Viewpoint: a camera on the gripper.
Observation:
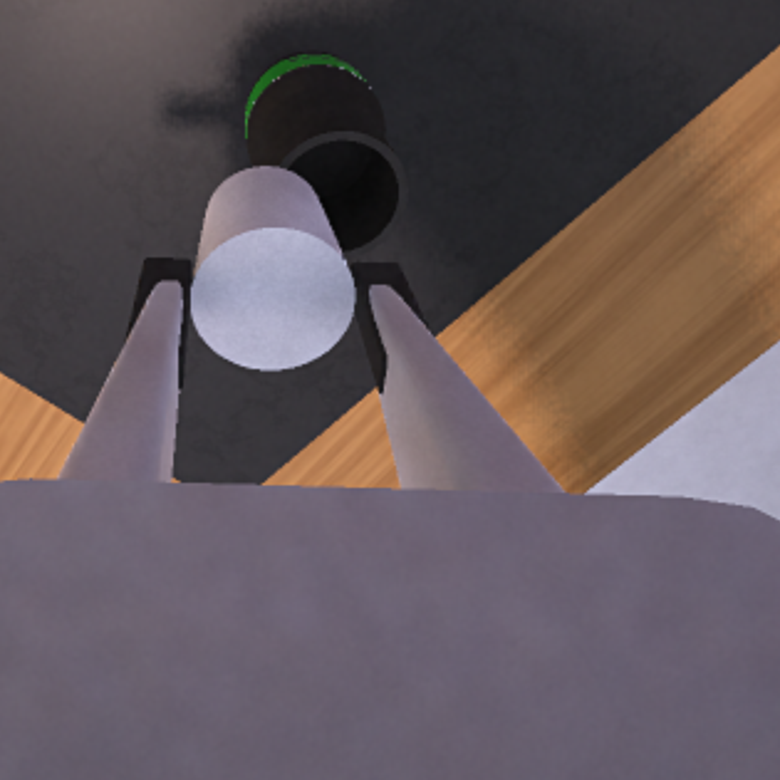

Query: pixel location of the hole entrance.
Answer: (337, 199)
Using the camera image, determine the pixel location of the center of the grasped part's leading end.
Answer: (263, 221)
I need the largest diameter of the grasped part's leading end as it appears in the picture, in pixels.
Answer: 117
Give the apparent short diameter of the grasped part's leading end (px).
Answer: 106
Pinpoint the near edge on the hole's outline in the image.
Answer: (326, 142)
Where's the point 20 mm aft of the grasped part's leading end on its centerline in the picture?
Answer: (267, 261)
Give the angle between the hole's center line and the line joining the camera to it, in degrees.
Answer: 24
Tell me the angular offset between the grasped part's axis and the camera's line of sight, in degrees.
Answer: 24
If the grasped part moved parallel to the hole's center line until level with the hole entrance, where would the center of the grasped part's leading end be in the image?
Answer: (261, 205)
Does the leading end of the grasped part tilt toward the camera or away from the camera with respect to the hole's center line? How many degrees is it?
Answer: 0°
